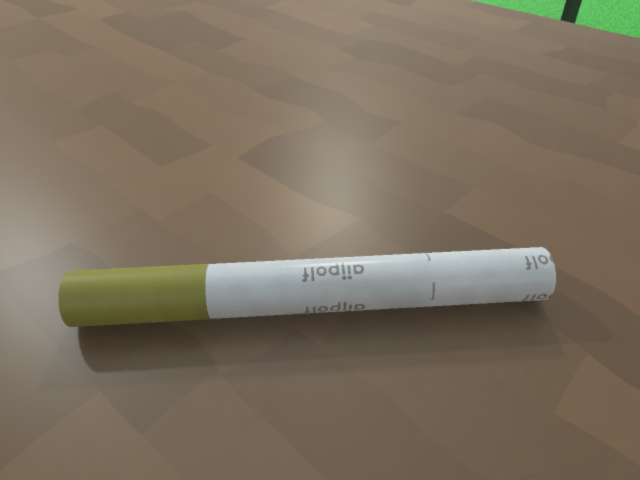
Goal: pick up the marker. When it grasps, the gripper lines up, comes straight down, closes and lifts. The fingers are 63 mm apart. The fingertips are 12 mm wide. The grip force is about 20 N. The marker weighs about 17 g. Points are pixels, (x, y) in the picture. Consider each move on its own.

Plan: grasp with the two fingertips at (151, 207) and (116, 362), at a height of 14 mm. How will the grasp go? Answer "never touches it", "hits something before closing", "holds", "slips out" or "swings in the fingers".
slips out

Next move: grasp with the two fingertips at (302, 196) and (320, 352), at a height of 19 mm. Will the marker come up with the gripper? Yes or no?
No

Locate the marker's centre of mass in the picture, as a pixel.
(311, 285)

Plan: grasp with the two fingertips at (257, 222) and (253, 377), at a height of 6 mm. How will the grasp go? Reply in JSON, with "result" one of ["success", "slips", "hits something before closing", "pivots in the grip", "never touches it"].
{"result": "success"}

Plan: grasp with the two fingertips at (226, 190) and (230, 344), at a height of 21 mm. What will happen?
The fingers miss it, and close on air.

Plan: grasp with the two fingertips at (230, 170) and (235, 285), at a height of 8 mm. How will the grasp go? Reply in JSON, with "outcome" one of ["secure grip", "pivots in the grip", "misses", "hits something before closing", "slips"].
{"outcome": "hits something before closing"}
